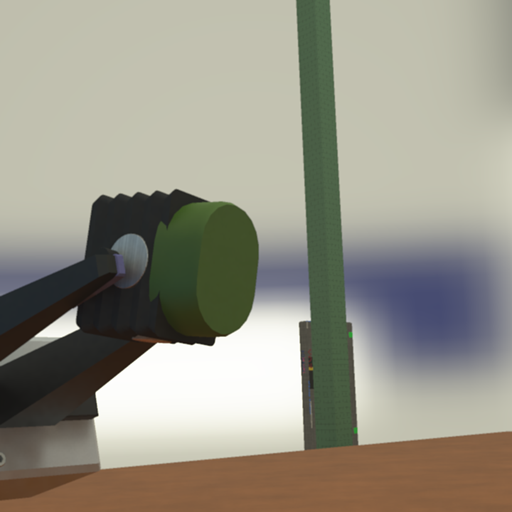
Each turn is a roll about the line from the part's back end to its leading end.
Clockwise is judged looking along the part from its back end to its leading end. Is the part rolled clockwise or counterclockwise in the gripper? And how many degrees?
Counterclockwise, 7°
